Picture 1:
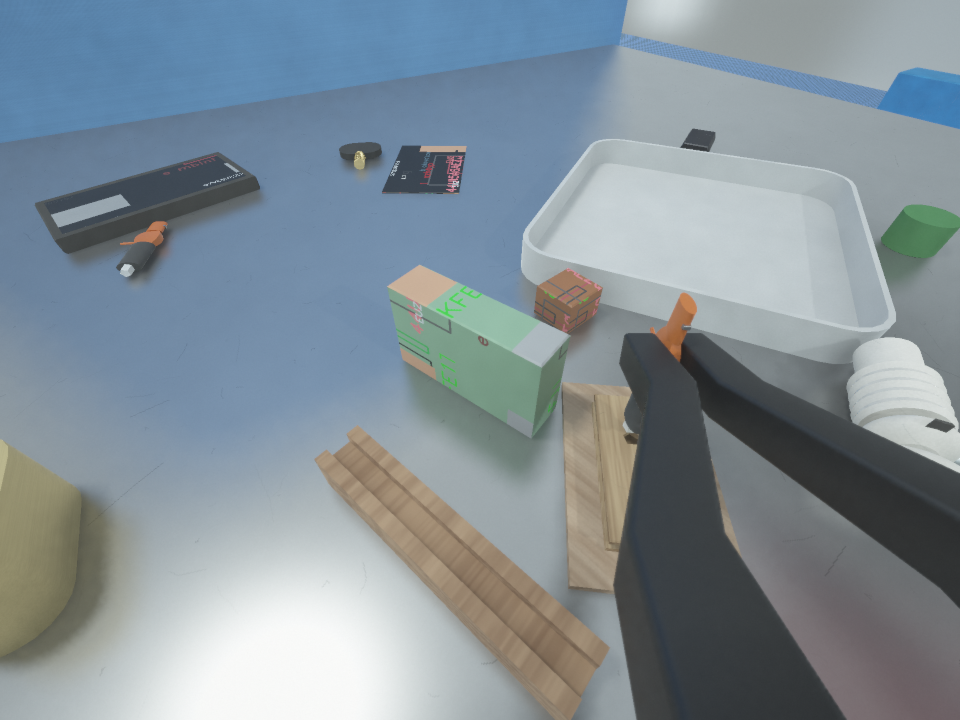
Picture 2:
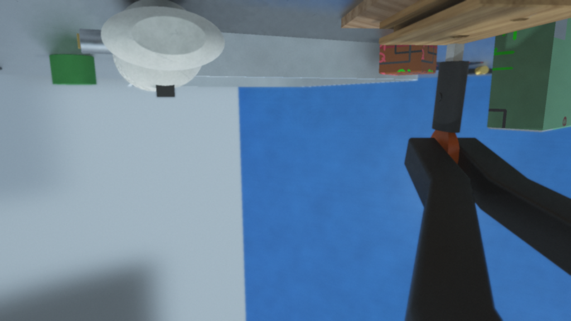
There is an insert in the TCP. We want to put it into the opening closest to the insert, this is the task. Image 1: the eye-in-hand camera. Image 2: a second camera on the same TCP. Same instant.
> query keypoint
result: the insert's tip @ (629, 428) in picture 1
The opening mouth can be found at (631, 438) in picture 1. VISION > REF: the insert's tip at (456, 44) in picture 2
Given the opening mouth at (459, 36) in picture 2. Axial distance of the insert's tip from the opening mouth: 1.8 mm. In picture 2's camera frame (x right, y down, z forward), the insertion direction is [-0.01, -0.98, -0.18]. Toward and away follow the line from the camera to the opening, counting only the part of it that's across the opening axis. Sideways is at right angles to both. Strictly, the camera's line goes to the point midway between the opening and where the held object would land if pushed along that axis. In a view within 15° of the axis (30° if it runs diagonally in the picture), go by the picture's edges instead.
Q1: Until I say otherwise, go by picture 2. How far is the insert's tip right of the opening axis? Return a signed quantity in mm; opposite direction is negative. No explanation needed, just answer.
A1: -0.8
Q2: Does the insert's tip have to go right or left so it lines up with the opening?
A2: right
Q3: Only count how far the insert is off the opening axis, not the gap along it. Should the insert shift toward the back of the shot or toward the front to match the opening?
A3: Toward the front
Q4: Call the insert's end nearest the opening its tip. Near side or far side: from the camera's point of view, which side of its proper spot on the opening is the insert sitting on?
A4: Far side
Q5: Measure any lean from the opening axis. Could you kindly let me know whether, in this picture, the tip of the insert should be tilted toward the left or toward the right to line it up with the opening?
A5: The tip should be tilted toward the left.
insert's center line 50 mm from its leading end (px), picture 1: (684, 311)
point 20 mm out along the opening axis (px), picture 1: (648, 402)
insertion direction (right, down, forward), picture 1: [0.01, 0.68, 0.73]
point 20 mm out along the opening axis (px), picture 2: (454, 104)
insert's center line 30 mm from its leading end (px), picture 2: (444, 140)
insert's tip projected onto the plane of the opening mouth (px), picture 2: (456, 38)
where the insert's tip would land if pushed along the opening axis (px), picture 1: (628, 431)
